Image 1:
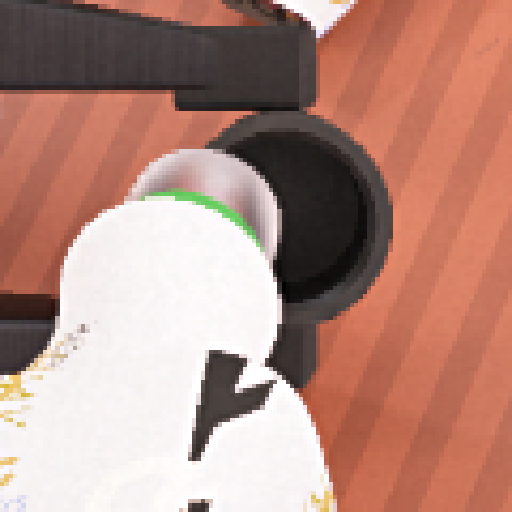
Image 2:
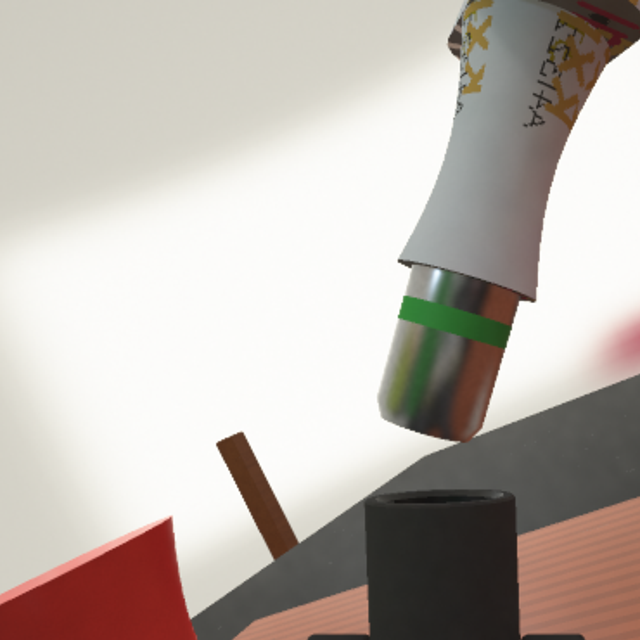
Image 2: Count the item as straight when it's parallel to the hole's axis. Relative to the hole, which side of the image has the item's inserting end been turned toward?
Left

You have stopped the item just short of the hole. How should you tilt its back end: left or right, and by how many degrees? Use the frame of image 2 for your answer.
Left, 18°

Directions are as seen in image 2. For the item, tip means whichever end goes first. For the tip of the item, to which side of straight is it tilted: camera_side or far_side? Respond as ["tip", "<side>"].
["tip", "far_side"]

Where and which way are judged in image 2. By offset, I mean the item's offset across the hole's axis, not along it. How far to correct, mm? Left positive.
-2 mm

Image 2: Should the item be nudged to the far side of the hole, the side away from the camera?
Yes

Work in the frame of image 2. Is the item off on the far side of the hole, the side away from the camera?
No

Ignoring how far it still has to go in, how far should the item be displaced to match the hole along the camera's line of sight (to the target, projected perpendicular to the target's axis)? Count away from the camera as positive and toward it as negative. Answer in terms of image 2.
+7 mm
